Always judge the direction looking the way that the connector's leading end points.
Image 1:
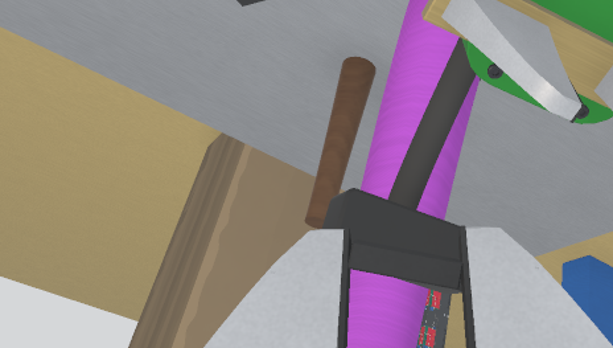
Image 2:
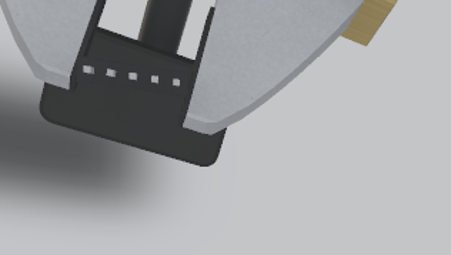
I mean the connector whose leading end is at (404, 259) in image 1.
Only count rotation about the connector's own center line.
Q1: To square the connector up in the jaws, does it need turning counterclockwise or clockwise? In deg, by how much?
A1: Counterclockwise, 12 deg
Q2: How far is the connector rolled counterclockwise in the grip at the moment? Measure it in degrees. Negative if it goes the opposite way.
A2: -12
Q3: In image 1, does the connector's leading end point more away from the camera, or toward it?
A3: Away
